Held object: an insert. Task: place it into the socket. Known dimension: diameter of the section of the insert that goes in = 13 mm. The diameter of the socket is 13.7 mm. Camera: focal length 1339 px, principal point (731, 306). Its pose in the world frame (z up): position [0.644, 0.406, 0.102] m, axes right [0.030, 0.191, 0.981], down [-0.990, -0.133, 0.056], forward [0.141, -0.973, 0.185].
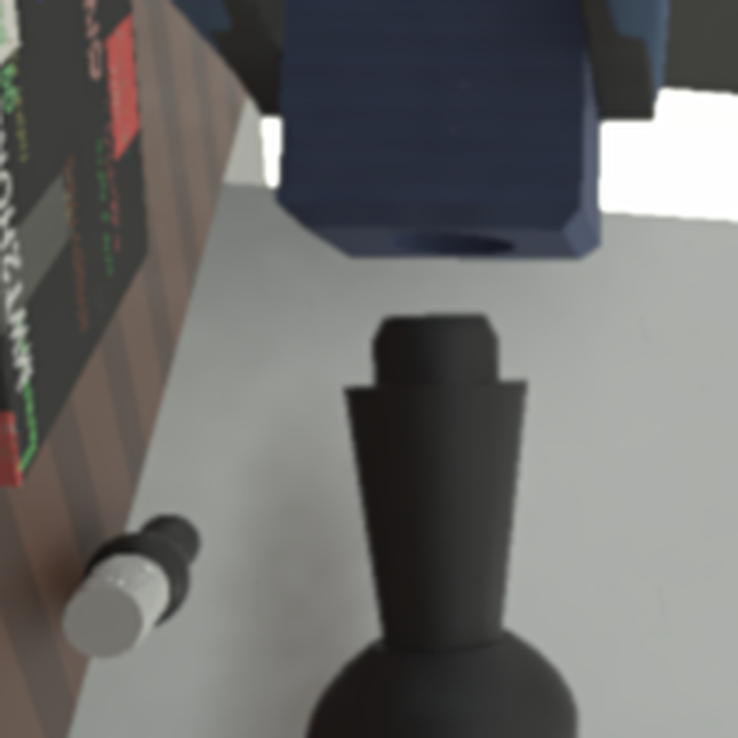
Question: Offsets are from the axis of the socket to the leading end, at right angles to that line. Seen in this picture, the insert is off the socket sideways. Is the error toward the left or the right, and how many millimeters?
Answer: Toward the left, 1 mm

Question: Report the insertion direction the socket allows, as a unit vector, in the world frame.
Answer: [1.00, 0.00, -0.02]

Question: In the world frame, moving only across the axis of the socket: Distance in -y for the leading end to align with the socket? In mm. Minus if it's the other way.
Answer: 4

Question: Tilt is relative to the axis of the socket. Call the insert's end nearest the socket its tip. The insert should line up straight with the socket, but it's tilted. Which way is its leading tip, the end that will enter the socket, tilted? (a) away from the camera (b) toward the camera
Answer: b

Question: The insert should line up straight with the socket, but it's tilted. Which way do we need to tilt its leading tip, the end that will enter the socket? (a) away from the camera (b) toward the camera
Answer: a

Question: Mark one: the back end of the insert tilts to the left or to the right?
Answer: right

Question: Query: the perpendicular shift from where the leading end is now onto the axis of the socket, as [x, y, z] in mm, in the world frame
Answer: [0.0, -3.8, 1.4]

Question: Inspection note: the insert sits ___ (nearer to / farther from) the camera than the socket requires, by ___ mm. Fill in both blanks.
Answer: Nearer to, 4 mm

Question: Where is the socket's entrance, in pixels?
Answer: (452, 244)

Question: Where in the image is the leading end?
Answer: (435, 315)

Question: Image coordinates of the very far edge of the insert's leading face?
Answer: (435, 317)

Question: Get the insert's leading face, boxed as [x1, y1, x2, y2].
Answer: [383, 313, 486, 317]

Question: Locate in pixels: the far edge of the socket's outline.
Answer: (451, 255)

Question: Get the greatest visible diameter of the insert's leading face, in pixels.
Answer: 104 px

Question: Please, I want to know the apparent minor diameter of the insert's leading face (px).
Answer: 4 px

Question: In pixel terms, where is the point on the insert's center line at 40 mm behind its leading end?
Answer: (444, 703)

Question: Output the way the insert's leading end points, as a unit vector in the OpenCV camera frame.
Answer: [-0.03, -1.00, 0.04]

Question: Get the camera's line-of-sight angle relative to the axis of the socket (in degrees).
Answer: 79.8°

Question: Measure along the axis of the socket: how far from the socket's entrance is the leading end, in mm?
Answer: 8 mm

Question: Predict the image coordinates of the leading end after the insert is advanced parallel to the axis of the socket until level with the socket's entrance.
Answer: (438, 237)

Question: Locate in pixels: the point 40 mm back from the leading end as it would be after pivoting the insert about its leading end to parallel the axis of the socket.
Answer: (419, 711)

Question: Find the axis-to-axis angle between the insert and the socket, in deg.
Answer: 6.0°
